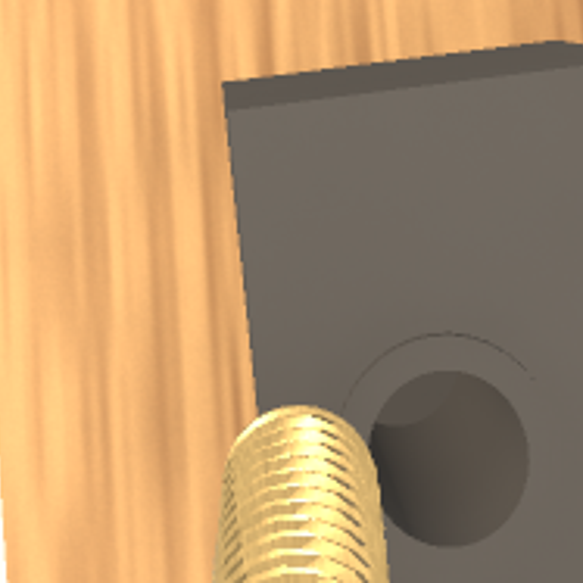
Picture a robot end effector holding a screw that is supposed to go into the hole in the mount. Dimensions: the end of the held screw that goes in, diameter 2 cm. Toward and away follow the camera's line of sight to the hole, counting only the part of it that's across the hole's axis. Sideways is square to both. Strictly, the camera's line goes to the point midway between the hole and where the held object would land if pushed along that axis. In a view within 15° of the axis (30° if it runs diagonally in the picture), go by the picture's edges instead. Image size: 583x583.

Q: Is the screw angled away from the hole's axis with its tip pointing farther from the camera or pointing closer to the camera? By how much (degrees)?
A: 9° closer

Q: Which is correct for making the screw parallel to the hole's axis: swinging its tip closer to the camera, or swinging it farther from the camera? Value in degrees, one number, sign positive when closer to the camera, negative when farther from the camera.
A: -9

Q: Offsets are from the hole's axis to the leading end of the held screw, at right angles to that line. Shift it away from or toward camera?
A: Away

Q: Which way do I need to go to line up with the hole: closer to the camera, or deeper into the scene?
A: Deeper into the scene.

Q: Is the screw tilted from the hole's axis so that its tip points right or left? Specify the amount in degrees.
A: 7° right
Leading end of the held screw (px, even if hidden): [299, 479]
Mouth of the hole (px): [448, 457]
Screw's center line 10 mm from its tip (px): [299, 525]
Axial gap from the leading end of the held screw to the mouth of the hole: 8 mm
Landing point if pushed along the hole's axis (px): [295, 458]
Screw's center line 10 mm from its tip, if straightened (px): [305, 508]
